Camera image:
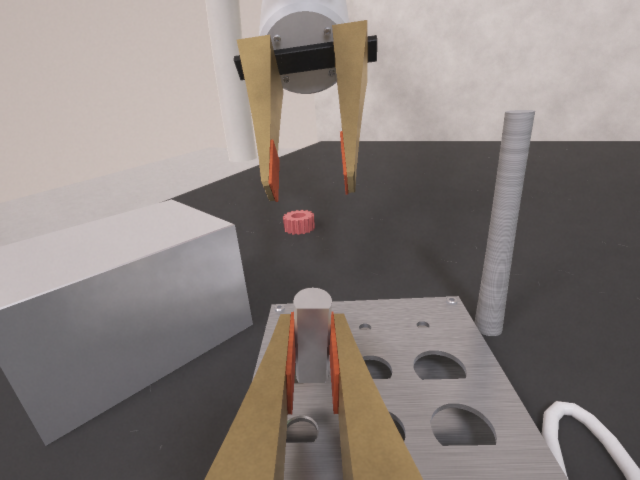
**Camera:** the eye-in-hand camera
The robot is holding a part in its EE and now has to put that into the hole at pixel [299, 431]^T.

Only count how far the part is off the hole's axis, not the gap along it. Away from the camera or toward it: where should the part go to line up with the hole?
Toward it
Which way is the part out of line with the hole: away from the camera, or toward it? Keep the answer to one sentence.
It is out of line away from the camera.
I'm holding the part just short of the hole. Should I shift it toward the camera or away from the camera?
I should shift it toward the camera.
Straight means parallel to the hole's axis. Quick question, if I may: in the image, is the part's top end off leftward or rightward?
It is off 4° rightward.
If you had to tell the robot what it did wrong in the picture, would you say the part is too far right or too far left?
I'd say it's too far right.
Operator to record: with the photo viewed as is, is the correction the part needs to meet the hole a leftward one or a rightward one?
Leftward
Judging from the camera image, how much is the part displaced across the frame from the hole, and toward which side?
7.3 mm toward the right
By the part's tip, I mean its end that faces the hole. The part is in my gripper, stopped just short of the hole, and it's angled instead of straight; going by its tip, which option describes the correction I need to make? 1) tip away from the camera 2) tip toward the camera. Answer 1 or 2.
2
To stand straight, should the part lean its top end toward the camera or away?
away
